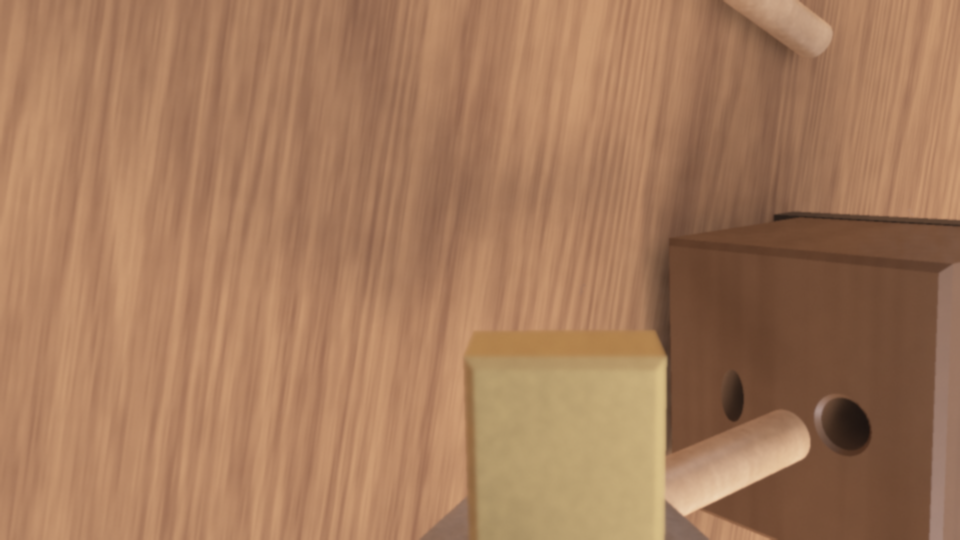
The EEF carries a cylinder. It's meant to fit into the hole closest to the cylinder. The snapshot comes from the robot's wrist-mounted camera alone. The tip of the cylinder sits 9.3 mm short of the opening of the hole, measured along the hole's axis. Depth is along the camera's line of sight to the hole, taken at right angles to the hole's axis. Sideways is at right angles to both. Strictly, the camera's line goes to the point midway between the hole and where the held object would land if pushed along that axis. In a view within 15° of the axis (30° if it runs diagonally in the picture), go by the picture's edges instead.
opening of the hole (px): (842, 425)
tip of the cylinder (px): (786, 435)
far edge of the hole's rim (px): (821, 432)
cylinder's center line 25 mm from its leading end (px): (689, 479)
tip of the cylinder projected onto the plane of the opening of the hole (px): (819, 423)
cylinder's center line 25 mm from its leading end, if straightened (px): (687, 472)
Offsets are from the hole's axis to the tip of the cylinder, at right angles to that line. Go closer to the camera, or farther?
Closer.
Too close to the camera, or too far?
Too far.
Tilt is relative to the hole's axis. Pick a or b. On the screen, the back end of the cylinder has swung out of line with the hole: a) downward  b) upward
a
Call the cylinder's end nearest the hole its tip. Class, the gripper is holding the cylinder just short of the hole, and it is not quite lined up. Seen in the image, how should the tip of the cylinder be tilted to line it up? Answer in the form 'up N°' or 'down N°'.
down 3°
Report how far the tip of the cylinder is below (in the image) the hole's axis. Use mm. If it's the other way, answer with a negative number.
-2
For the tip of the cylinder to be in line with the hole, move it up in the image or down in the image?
down
